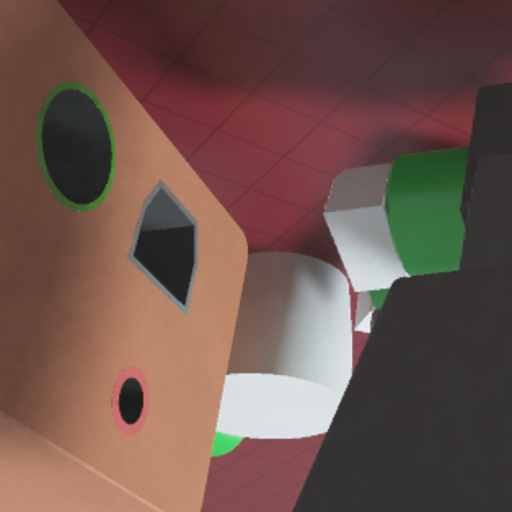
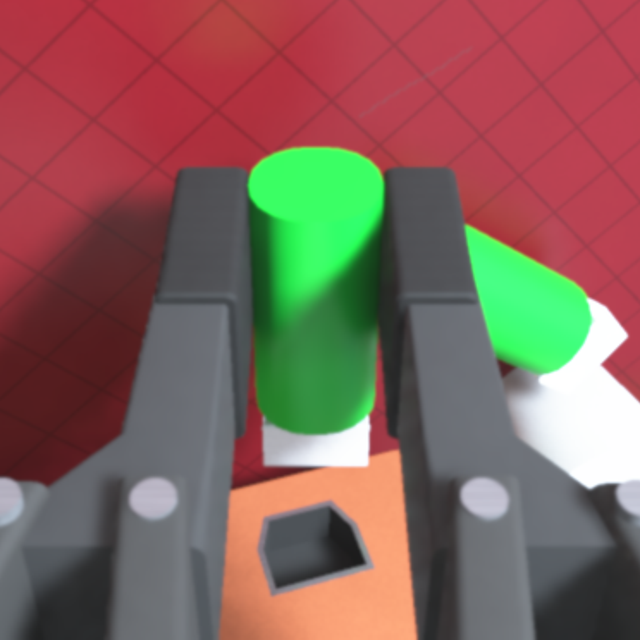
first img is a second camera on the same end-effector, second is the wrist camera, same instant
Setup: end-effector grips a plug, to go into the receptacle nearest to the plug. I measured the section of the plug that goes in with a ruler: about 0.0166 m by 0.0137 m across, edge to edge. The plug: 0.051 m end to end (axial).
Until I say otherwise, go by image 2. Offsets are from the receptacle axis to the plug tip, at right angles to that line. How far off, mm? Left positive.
-0.8 mm
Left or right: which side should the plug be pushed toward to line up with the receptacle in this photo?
left
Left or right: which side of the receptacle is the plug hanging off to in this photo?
right
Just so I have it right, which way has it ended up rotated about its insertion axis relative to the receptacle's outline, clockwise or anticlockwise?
Clockwise
